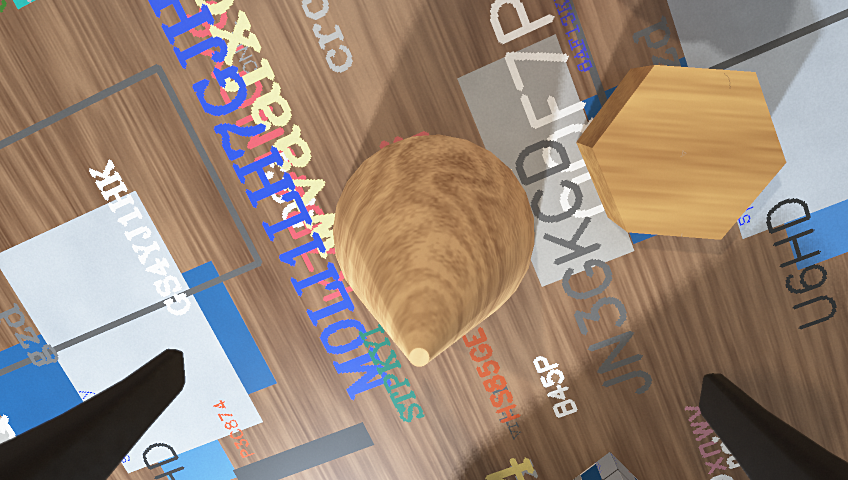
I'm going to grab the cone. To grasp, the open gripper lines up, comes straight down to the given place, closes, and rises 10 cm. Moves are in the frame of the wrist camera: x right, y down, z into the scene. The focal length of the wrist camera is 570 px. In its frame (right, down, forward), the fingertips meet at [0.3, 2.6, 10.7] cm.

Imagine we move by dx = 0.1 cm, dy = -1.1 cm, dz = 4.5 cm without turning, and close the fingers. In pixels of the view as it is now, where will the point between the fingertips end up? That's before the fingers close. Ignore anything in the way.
[438, 295]

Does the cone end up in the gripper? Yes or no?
Yes
